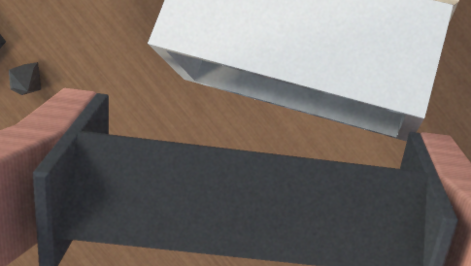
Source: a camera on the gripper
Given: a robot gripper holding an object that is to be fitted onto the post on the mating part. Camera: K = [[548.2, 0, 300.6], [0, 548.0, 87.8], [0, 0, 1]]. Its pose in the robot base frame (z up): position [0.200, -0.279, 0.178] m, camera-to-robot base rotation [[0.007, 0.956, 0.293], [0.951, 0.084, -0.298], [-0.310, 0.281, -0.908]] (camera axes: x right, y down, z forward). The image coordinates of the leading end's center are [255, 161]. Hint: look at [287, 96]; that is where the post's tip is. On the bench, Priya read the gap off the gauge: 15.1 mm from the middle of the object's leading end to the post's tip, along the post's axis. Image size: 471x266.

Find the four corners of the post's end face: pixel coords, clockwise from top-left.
[147, 43], [424, 118], [410, 142], [183, 79]
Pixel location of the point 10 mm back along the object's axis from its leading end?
[248, 215]
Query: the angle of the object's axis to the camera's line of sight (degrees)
83
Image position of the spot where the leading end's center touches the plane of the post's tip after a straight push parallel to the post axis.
[279, 88]
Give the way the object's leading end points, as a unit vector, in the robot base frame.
[-0.84, -0.06, -0.54]
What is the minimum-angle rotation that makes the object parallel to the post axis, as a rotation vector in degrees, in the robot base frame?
[6, -2, -9]
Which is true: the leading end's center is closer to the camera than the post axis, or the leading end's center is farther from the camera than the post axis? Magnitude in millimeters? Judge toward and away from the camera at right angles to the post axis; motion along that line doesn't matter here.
4 mm closer
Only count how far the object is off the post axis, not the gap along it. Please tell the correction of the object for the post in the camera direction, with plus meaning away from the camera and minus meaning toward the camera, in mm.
+4 mm
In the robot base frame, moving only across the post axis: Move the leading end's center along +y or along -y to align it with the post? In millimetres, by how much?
0 mm
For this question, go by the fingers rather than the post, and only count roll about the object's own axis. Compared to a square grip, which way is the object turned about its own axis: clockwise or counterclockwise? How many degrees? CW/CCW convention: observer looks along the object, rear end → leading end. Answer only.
0°
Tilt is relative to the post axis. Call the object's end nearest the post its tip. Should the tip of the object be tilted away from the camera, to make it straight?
No
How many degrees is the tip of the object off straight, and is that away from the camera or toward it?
2°, away from the camera
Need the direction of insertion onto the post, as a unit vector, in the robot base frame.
[-0.81, 0.13, -0.57]
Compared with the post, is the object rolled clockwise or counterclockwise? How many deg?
11° clockwise
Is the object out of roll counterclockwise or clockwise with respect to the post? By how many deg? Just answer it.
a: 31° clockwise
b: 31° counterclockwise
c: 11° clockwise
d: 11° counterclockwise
c
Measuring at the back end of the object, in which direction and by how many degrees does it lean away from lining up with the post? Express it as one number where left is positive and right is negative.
-11°
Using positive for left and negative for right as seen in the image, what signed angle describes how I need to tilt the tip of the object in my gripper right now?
-11°
